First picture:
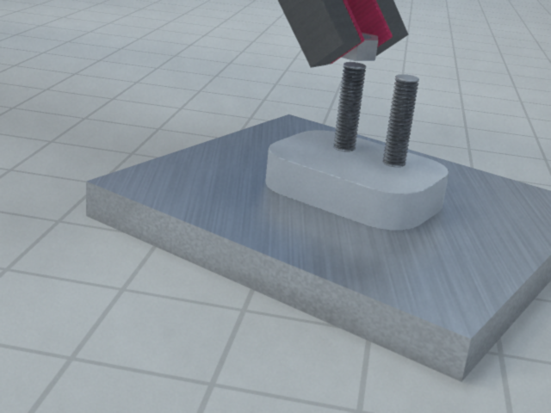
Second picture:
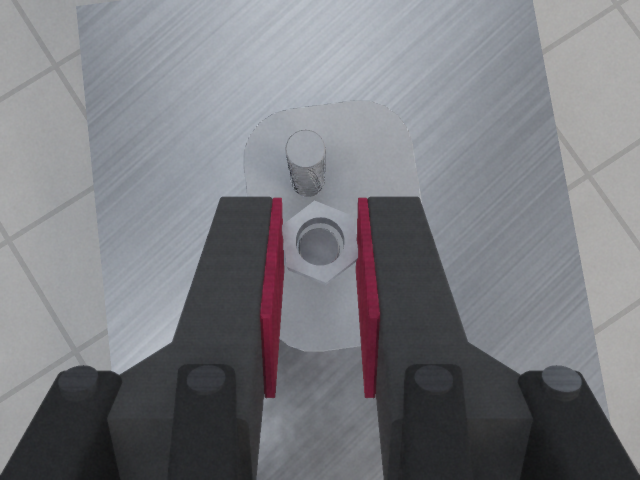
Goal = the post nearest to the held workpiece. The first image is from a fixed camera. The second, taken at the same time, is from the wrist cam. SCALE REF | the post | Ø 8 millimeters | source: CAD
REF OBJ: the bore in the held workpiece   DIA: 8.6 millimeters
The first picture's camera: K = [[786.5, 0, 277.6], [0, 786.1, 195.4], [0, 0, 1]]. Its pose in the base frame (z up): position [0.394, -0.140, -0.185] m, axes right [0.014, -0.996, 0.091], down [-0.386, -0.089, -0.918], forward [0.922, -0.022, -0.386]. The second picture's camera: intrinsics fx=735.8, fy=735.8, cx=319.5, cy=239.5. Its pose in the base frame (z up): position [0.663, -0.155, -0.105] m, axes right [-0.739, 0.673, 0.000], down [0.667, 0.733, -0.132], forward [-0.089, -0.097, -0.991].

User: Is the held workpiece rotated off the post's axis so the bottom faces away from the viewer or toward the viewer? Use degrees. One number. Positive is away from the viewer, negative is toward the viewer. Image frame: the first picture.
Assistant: 0
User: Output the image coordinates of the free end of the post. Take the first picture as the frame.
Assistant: [354, 64]
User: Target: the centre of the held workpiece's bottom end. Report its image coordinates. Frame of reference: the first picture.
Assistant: [355, 56]
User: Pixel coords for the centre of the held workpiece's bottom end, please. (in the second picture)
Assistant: [320, 246]
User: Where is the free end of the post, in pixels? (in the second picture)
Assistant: [319, 247]
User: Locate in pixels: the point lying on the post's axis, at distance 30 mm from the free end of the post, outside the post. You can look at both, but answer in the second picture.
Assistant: [318, 223]
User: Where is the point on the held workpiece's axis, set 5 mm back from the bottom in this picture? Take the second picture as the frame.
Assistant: [320, 242]
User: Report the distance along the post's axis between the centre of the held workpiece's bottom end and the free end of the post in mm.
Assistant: 3 mm
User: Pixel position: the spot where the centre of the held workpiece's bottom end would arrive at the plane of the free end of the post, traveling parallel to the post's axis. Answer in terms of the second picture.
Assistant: [320, 247]
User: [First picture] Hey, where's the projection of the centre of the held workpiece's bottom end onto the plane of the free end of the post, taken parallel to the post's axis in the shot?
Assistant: [354, 64]
